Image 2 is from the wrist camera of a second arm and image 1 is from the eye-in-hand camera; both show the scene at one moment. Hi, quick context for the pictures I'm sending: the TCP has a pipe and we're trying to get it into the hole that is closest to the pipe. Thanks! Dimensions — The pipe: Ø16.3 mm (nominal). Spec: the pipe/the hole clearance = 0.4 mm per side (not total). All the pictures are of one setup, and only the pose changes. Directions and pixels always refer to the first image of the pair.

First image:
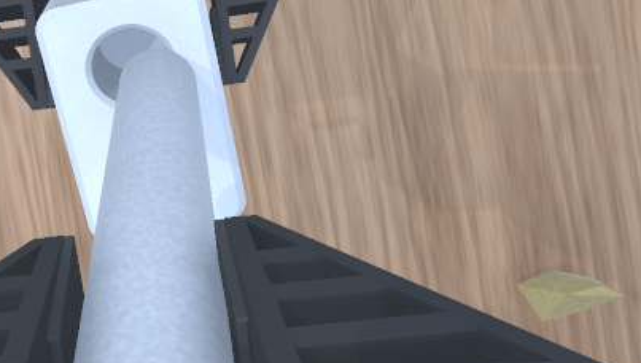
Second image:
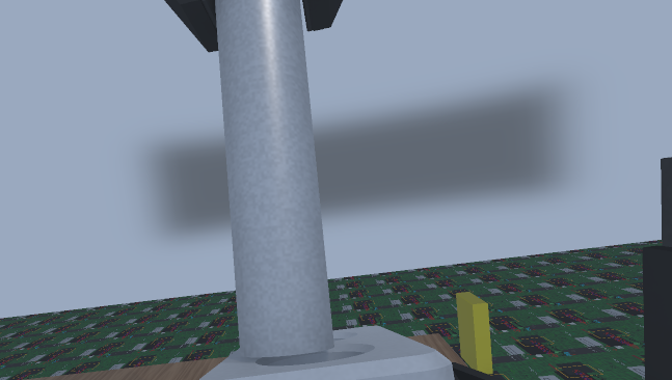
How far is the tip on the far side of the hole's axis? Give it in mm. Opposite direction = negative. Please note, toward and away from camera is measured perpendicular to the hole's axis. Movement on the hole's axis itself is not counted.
4
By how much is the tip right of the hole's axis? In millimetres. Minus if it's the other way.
5
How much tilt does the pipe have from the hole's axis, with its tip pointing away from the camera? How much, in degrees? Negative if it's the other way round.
-2
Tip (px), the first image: (157,85)

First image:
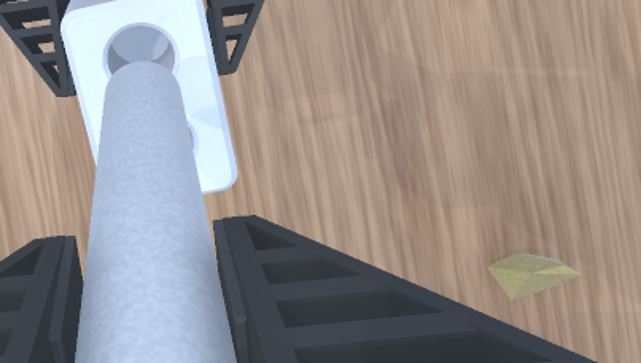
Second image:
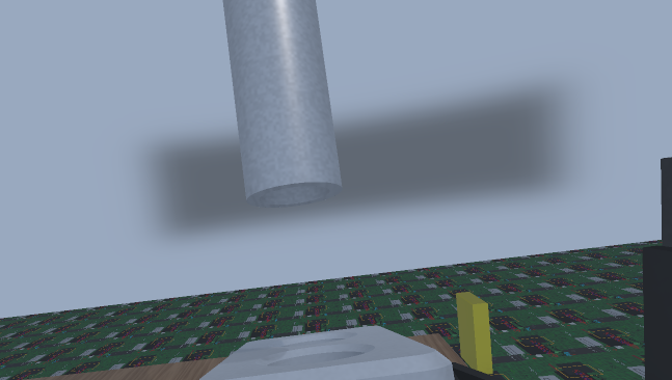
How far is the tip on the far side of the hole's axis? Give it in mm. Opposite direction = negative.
0
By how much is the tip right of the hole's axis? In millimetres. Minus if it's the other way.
0
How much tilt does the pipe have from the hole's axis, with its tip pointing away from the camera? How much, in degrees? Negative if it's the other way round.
0
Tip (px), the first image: (142,97)
